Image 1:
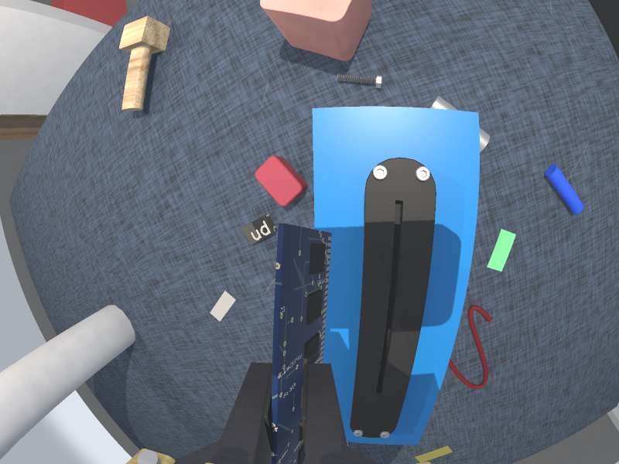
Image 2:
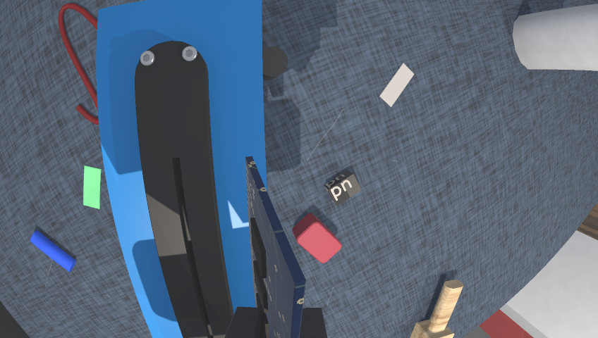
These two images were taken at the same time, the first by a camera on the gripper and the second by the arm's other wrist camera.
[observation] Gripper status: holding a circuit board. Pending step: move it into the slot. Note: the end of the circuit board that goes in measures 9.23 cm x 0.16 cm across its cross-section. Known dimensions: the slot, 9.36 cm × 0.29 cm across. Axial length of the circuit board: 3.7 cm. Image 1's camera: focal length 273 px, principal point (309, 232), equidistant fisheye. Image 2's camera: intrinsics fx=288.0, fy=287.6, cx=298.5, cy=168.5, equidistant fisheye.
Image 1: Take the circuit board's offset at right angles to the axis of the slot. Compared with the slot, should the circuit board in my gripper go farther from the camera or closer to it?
It should go closer to the camera.
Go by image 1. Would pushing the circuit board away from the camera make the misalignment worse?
Yes
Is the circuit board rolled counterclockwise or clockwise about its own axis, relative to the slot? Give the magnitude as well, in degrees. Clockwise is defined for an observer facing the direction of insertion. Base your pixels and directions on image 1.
0°
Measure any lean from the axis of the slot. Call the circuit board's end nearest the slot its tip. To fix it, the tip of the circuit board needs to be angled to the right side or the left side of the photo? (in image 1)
It needs to be angled to the left side.
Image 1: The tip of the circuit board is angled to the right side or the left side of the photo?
It is angled to the right side.
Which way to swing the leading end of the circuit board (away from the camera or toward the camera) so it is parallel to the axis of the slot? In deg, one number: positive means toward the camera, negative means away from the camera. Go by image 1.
16
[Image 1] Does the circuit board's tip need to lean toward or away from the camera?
It needs to lean toward the camera.
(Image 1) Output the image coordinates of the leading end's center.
(320, 360)
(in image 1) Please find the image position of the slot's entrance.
(390, 315)
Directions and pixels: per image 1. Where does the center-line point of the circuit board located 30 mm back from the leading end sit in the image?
(286, 401)
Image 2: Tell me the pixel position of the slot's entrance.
(193, 270)
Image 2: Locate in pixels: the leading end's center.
(255, 282)
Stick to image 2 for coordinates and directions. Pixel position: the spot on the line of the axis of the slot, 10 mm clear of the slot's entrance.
(190, 284)
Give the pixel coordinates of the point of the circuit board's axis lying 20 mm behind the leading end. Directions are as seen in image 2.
(271, 334)
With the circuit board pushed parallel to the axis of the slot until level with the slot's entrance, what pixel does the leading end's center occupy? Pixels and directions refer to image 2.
(251, 249)
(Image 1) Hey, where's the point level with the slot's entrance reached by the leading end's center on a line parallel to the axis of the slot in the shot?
(330, 327)
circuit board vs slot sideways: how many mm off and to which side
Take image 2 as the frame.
23.0 mm, right
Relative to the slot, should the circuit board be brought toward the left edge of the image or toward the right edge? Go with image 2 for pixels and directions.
It should be brought toward the left edge.
